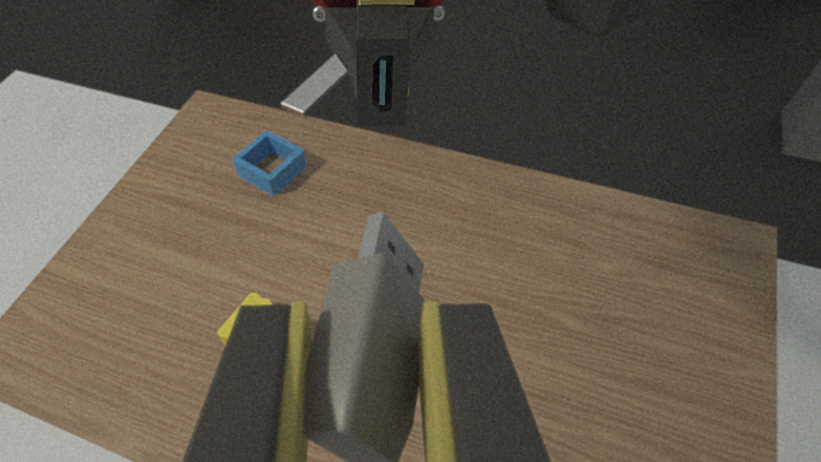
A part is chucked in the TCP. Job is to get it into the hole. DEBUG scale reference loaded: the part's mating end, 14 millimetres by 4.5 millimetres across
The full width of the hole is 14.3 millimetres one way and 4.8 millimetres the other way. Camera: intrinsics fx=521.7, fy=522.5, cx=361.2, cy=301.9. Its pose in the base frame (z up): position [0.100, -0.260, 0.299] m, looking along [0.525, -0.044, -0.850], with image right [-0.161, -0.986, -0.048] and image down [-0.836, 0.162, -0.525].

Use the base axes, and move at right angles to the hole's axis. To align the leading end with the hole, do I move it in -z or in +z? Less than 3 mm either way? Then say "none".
-z
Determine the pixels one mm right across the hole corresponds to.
4.2
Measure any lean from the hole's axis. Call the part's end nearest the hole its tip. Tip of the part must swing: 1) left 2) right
1
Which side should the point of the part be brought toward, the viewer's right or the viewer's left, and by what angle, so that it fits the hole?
The viewer's left, 12°
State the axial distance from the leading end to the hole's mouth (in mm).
57
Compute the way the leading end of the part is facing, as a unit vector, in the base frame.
[0.94, -0.35, 0.00]
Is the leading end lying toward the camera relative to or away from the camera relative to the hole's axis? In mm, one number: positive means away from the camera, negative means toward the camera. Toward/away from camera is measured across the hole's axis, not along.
-5
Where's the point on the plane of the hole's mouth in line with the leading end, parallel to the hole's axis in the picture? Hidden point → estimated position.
x=384, y=66
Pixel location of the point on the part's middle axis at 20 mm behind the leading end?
x=370, y=348
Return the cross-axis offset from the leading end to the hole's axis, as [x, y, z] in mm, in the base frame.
[-0.5, 0.5, -4.5]
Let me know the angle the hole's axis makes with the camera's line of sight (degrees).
29
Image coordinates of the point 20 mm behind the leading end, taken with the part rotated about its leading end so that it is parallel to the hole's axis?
x=398, y=341
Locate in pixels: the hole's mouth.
x=382, y=85
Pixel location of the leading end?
x=393, y=240
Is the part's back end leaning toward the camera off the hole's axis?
no
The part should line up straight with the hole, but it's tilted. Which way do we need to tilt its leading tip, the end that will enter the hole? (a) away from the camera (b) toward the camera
a
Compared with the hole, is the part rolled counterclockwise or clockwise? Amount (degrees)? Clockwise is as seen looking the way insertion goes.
31° counterclockwise
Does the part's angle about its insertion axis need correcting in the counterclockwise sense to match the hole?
No.
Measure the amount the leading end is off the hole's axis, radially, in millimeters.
5
